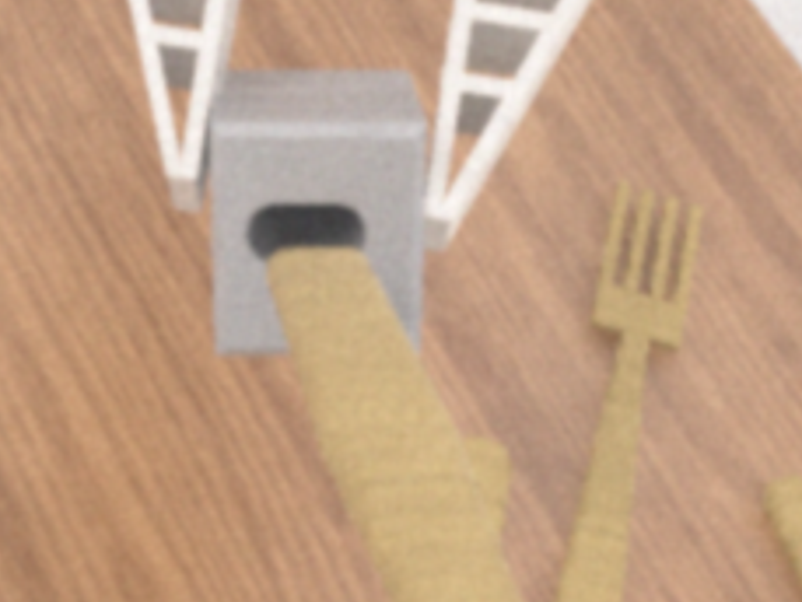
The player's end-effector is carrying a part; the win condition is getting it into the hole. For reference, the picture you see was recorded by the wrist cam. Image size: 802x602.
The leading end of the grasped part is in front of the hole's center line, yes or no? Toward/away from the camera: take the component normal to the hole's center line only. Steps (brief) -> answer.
Leading end at (313, 261), hole at (306, 234)
Gap along the axis ≈ 4.1 mm
Pushed straight in, it lands at (313, 252)
Its miss has a component of 18.2 px away from the viewer
Scale that way ≈ 8.17 px/mm
Offset = 18.2 / 8.17 = 2.2 mm
So: no

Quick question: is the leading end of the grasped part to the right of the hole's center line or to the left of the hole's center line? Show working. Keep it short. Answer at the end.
Leading end at (313, 261), hole at (306, 234)
Gap along the axis ≈ 4.1 mm
Pushed straight in, it lands at (313, 252)
Its miss has a component of 6.6 px to the right
Scale that way ≈ 8.31 px/mm
Offset = 6.6 / 8.31 = 0.8 mm
So: right

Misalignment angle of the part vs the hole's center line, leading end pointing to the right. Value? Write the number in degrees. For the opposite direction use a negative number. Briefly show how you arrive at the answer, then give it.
Leading end at (313, 261)
50 mm back along its center line: (374, 407)
If it were straight, that would be at (320, 410)
The difference has a component of 54.9 px to the right
At about 10.83 px/mm, that's 54.9 / 10.83 = 5.1 mm
Its tail end leans asin(5.1 / 50) = 6° that way, so its leading end points to the left
So: -6

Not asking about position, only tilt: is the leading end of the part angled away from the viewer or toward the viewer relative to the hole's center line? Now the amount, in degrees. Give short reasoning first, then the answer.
Leading end at (313, 261)
50 mm back along its center line: (374, 407)
If it were straight, that would be at (320, 410)
The difference has a component of 1.0 px toward the viewer
At about 10.18 px/mm, that's 1.0 / 10.18 = 0.1 mm
Its tail end leans asin(0.1 / 50) = 0° that way
So: 0°
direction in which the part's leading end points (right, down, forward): [-0.12, -0.43, 0.89]
